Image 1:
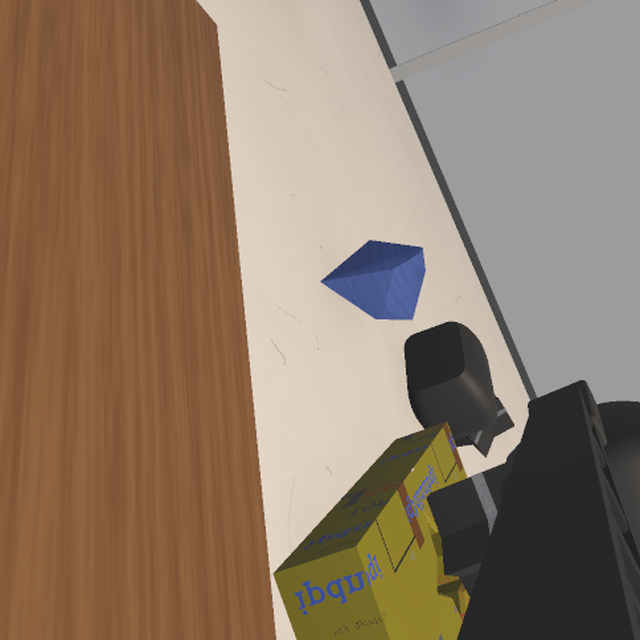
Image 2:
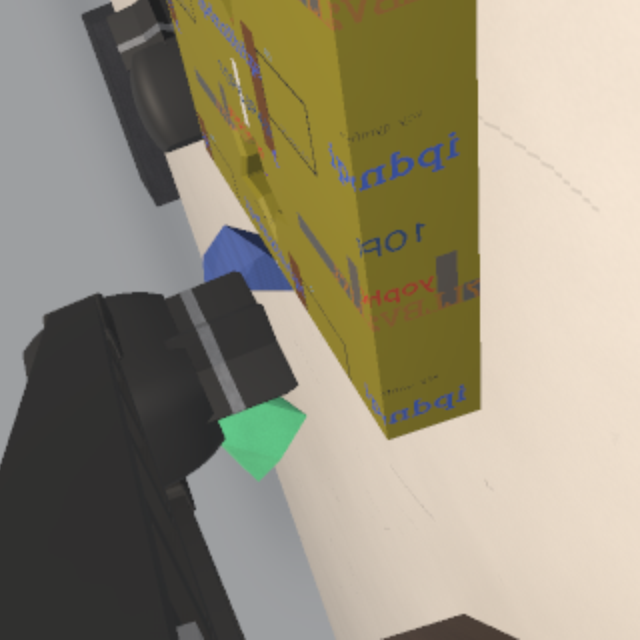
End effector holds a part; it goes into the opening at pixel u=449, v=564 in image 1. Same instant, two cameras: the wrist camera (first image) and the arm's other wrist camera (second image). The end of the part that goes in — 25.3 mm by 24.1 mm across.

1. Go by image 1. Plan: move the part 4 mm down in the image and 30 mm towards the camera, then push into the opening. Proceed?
Not yet. That move goes the wrong way. Tilt the part's rear end 3° down in the image, pivoting on its tip. Turn it 3° clockwise, as seen from its rear end. Move the part 4 mm down in the image and 30 mm away from the camera. Then guide it straight in.
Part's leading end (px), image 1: (454,544)
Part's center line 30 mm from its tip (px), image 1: (592,490)
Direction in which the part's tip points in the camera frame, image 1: [-0.91, 0.40, 0.13]
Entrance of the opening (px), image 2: (256,179)
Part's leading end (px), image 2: (270,333)
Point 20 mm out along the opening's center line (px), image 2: (164,213)
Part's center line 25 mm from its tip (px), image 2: (146,382)
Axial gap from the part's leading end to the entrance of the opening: 11 mm
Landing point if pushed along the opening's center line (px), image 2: (325,314)
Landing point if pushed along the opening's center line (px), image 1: (404,560)
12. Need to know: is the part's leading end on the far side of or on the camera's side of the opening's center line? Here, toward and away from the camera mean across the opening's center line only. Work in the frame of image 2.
Camera's side
